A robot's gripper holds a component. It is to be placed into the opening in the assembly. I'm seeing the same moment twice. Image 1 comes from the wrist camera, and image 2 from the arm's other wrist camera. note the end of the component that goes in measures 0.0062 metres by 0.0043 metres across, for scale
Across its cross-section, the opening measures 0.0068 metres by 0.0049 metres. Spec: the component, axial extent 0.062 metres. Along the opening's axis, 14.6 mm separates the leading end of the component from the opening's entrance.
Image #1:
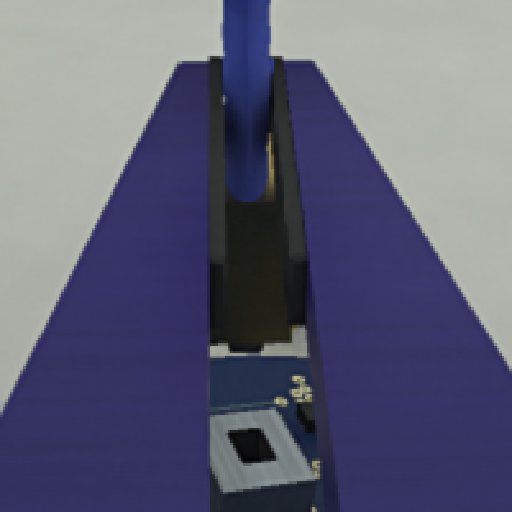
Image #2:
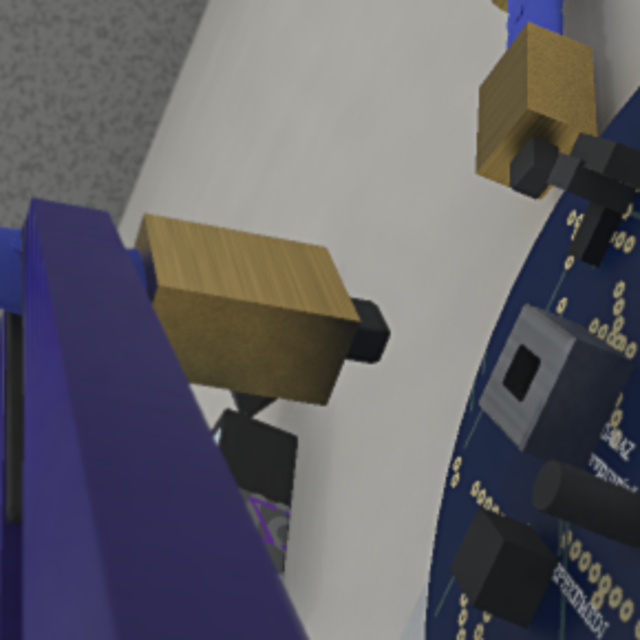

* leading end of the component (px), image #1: (244, 337)
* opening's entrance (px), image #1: (251, 445)
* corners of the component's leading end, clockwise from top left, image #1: (229, 322), (259, 322), (260, 353), (230, 353)
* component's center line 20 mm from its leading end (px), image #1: (245, 208)
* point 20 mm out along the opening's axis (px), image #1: (271, 306)
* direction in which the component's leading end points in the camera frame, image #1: [-0.01, 0.89, 0.45]
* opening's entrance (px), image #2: (521, 372)
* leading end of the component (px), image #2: (378, 333)
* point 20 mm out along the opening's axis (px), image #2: (342, 300)
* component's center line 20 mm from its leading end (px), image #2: (196, 300)
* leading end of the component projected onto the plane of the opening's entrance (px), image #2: (506, 385)
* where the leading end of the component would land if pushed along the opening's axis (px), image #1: (231, 437)
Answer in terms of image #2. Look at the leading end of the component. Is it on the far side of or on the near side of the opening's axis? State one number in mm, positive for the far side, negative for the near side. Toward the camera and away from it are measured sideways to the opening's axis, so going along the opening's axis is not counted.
2.2
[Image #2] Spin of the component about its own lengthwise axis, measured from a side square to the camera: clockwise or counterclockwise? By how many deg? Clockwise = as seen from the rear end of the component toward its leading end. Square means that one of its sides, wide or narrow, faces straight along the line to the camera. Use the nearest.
31° clockwise
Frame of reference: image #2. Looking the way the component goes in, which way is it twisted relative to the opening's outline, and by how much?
Clockwise, 17°
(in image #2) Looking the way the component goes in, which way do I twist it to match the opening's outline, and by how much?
Counterclockwise, 17°
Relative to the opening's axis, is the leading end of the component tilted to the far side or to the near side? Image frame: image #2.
far side
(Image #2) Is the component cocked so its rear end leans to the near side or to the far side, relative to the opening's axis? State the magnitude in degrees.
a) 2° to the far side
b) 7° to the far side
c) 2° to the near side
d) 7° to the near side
d
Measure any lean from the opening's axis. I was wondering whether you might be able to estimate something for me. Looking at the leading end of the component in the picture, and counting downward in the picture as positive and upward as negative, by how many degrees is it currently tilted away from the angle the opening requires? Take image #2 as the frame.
-11°
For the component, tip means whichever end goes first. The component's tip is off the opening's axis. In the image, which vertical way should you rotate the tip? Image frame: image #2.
Down
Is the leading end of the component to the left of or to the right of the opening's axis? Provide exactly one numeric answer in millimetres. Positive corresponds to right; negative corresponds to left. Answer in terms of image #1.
-2.7
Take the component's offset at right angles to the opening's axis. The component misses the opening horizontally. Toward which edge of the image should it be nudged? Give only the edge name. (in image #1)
right
